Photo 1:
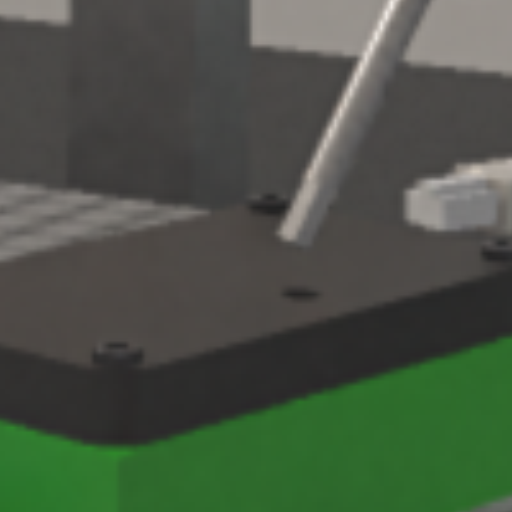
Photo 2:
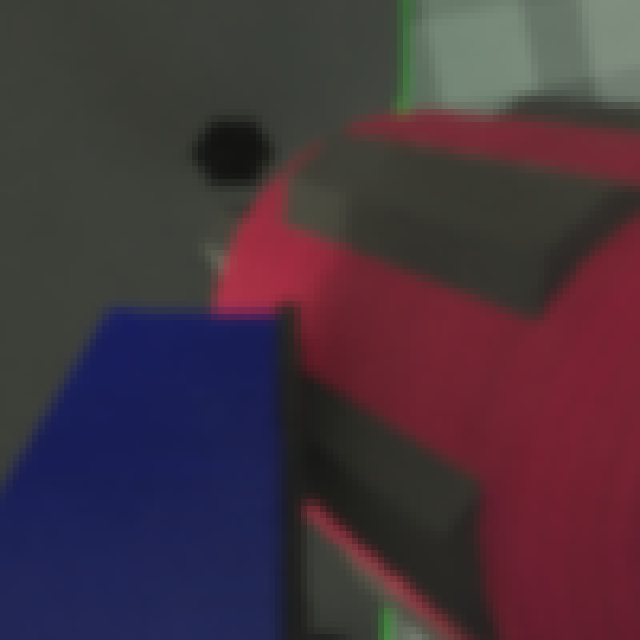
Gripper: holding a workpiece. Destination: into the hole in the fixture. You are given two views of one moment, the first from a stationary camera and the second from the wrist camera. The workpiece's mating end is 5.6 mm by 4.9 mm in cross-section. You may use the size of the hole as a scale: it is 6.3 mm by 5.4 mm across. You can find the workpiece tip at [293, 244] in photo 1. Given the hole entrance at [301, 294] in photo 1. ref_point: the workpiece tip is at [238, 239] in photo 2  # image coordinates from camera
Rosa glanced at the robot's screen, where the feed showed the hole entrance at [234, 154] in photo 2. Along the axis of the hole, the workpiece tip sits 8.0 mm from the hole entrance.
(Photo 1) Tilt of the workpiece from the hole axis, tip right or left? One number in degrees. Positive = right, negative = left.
-24
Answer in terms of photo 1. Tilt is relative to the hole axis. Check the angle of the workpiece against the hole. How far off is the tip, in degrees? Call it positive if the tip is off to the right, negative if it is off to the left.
-24°
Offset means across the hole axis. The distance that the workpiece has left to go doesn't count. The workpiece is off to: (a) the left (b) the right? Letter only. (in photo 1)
a
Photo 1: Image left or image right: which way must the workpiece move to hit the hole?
Image right
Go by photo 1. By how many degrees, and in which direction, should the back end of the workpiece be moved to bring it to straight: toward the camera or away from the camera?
10°, toward the camera
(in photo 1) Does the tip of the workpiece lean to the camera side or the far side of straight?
It leans to the camera side, by 10°.
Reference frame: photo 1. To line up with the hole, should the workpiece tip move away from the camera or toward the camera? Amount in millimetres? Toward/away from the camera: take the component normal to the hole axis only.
2.4 mm away
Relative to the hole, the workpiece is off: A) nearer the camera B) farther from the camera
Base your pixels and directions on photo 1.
A
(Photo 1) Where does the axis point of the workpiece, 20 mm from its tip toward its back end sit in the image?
[351, 121]
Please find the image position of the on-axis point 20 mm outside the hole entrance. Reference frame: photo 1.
[304, 161]
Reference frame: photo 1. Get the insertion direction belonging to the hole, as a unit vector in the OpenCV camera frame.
[-0.02, 0.99, 0.16]
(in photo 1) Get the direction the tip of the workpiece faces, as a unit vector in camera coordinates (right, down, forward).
[-0.43, 0.90, 0.00]
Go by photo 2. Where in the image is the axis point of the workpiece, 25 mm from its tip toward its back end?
[323, 278]
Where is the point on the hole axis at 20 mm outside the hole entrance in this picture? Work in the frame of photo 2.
[229, 290]
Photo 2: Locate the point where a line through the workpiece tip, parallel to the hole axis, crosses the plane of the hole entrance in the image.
[240, 187]
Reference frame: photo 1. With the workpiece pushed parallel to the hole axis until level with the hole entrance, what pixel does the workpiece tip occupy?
[292, 297]
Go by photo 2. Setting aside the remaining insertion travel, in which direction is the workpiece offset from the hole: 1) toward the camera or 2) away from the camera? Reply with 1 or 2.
2
